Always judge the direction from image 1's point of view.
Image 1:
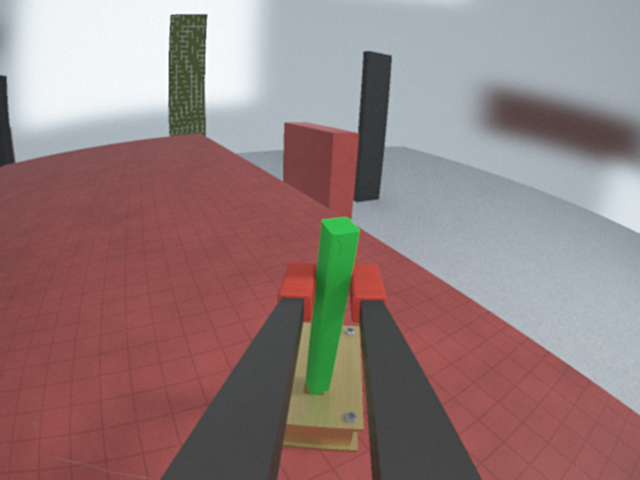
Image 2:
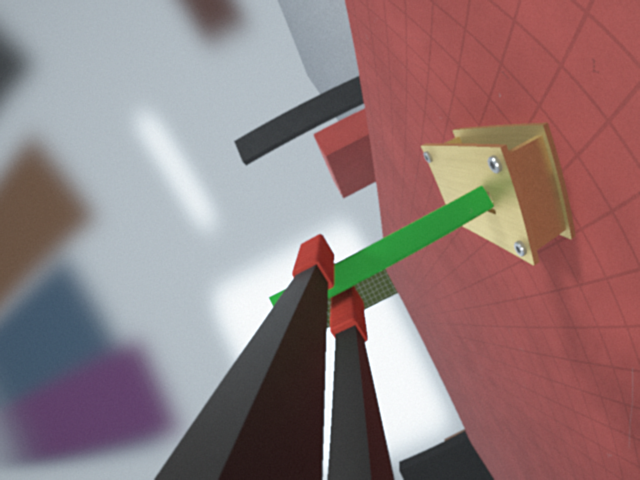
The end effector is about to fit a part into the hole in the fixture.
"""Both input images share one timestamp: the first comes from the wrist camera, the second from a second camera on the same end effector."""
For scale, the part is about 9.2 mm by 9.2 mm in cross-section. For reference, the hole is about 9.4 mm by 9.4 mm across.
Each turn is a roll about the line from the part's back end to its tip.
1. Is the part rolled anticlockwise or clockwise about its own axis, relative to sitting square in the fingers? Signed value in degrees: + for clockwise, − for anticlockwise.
-25
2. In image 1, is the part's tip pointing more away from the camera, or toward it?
Away
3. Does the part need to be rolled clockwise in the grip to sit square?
Yes
